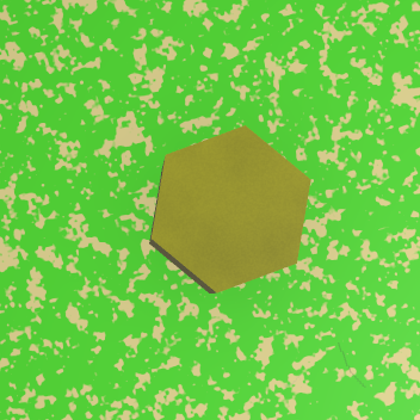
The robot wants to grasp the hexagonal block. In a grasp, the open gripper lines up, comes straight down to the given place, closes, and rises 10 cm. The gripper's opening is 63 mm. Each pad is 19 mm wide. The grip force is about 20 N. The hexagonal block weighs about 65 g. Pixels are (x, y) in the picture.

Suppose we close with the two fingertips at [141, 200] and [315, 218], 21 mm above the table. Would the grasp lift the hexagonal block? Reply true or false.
true
